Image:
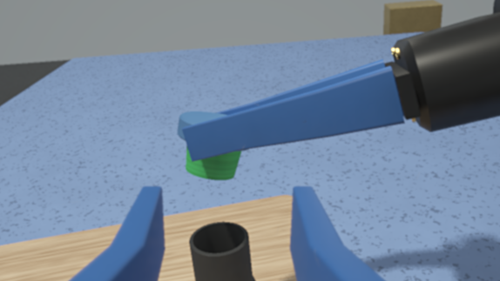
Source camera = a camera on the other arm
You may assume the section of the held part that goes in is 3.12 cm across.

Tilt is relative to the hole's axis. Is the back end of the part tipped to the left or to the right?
right
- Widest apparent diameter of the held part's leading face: 49 px
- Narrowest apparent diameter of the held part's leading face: 15 px
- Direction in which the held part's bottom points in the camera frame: [-0.17, 0.95, 0.26]
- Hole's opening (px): x=218, y=237
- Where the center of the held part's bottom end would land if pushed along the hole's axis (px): x=218, y=238
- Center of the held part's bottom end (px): x=210, y=171

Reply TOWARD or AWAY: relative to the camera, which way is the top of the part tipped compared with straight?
AWAY

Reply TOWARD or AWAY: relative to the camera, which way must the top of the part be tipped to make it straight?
TOWARD
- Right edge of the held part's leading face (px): x=234, y=175
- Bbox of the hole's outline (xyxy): [192, 223, 245, 253]
